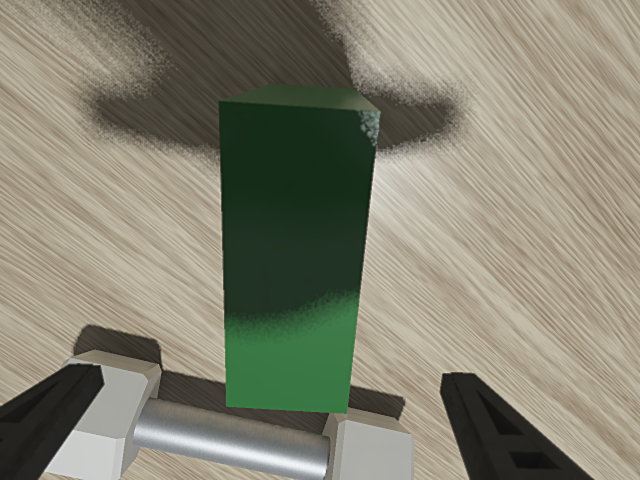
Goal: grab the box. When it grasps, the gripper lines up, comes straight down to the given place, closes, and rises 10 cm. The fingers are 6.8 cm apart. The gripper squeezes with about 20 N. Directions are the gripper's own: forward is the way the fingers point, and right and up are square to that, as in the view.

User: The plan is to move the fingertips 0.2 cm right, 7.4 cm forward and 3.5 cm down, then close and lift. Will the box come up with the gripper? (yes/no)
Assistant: yes
